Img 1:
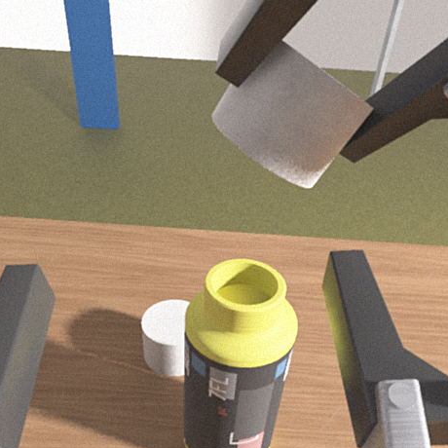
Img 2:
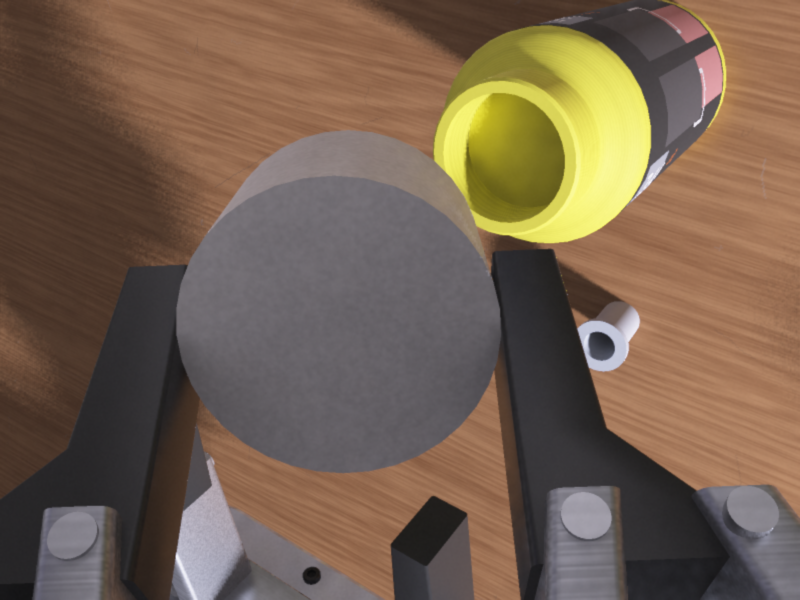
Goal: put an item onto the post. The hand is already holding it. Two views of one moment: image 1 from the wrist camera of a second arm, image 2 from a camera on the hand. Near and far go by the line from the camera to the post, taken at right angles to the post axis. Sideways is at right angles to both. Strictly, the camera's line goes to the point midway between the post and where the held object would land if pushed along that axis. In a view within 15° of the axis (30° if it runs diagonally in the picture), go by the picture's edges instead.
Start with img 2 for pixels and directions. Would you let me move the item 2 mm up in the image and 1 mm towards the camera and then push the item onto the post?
No. Tilt the item's tail end 14° up in the image and 27° away from the camera, pivoting on its leading end. Then make that move, and push it straight on.
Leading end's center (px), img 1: (262, 150)
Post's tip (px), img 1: (245, 282)
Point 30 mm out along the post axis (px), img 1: (253, 214)
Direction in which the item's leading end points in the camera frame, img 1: [-0.54, 0.71, 0.46]
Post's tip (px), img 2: (502, 159)
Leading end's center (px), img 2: (351, 258)
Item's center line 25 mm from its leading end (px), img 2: (339, 328)
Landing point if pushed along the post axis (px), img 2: (501, 171)
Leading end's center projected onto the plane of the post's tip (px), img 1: (246, 286)
